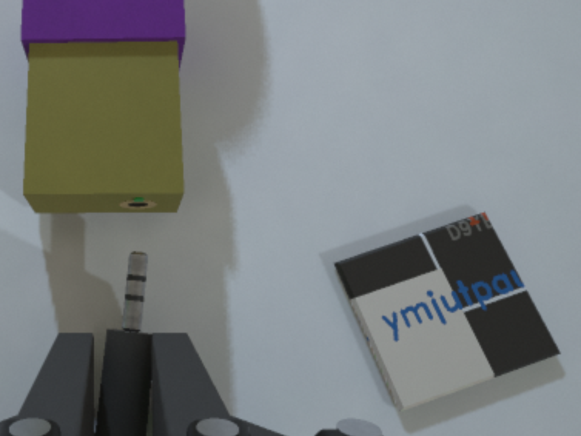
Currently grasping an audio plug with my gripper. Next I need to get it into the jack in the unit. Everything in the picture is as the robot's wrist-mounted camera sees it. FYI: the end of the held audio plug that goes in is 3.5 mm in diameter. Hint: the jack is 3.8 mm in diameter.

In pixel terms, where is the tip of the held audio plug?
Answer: [139, 252]
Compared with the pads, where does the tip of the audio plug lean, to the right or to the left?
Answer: Right
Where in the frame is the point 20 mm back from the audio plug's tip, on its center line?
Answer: [127, 367]
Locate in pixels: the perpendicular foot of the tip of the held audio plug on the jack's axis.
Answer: [139, 252]
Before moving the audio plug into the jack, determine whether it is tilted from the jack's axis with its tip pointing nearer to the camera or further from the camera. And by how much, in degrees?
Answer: 3° nearer
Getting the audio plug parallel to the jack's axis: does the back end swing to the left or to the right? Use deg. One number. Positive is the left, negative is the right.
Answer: -7
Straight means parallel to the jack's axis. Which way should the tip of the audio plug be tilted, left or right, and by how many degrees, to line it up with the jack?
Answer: Left, 7 degrees
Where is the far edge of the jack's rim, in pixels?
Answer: [138, 206]
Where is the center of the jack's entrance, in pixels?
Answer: [138, 204]
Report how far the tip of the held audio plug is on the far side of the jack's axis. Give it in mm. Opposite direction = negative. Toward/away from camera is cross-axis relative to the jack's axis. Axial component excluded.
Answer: 0.5
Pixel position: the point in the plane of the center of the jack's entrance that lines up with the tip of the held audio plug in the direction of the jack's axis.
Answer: [138, 204]
